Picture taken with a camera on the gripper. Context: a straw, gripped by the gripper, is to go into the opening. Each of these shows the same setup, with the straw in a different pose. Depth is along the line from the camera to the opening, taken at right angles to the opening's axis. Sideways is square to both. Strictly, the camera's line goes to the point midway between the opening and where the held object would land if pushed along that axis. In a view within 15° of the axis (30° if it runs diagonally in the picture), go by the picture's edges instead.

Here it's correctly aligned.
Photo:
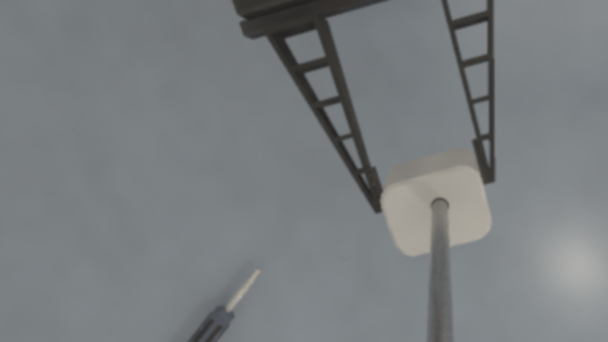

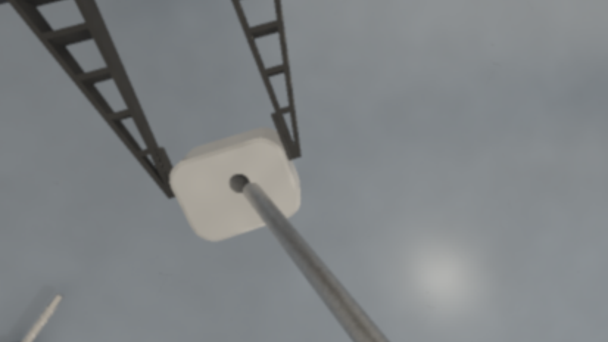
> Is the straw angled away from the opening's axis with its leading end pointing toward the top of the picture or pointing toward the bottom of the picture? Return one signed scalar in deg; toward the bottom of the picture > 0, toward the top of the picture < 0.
-7.8
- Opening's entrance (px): [239, 183]

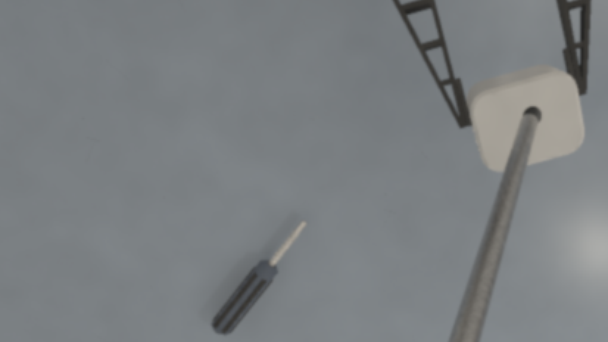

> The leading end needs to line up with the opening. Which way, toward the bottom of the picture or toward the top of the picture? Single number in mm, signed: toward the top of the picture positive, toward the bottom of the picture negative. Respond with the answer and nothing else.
+0.4

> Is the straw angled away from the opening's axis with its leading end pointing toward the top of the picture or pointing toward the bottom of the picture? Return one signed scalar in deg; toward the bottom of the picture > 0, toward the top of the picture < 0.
-14.0
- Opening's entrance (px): [532, 116]

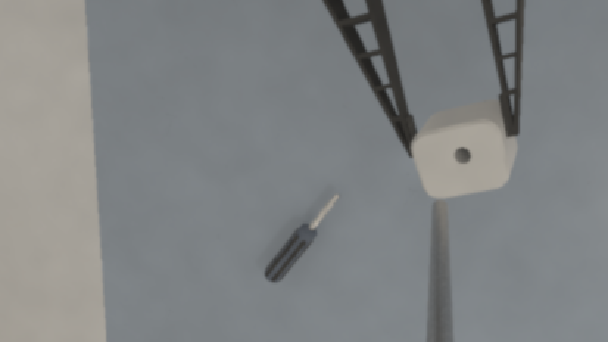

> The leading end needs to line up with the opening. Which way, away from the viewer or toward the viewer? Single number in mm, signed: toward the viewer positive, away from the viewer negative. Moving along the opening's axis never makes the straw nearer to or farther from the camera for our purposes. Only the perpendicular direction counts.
+10.1

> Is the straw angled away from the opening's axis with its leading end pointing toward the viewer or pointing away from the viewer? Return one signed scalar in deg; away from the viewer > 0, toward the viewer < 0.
+12.0
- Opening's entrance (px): [462, 155]

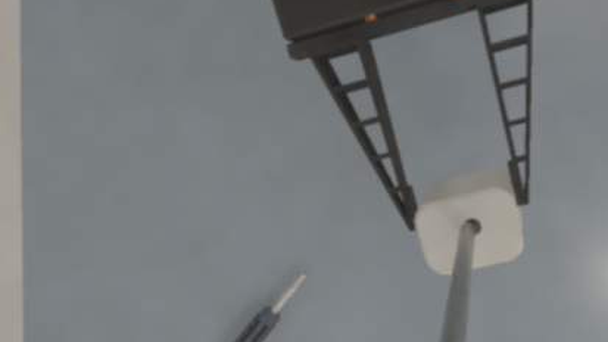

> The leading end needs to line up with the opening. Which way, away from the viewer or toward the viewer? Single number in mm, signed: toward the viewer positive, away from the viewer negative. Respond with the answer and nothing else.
+1.3

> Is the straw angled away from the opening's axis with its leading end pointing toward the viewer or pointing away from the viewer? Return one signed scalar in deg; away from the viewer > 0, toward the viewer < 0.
+3.7
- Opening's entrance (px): [472, 227]

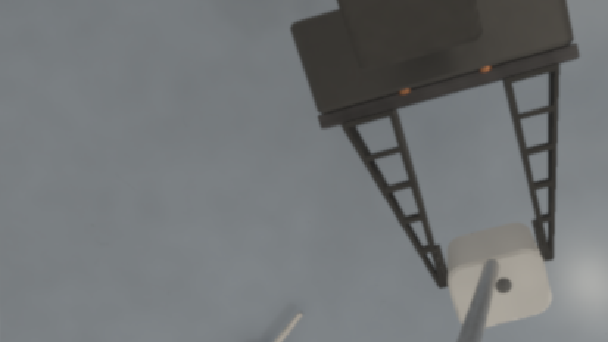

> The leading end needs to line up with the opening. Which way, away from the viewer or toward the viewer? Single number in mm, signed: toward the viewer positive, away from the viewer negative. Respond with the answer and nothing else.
-11.2

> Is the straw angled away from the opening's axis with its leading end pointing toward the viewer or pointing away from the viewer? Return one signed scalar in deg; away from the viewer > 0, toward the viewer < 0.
+11.7
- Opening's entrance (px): [503, 285]

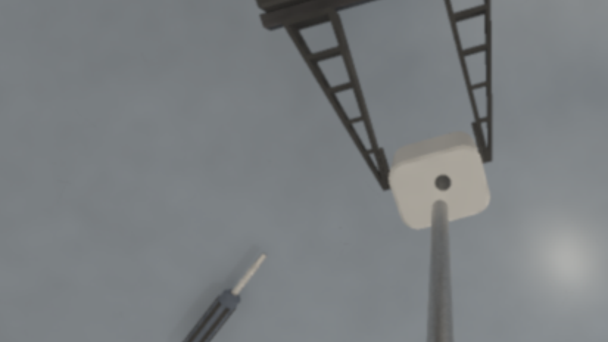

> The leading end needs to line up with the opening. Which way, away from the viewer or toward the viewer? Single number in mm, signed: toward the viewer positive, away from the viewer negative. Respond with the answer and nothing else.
+2.7

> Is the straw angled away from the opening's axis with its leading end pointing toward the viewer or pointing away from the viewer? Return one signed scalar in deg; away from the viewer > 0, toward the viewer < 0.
0.0
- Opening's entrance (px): [443, 182]

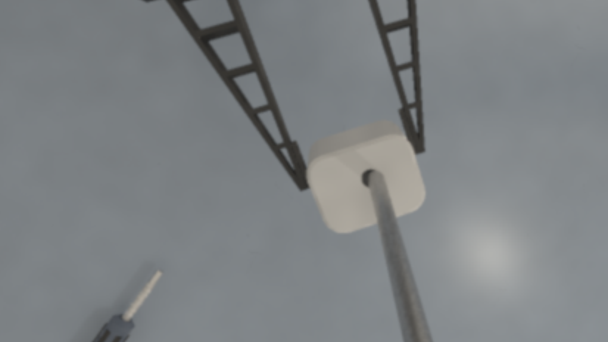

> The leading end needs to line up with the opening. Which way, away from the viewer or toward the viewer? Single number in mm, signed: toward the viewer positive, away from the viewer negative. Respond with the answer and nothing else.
+0.4

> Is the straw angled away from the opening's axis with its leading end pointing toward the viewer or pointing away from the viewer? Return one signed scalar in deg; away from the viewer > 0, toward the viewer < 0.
-4.8
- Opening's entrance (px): [370, 178]
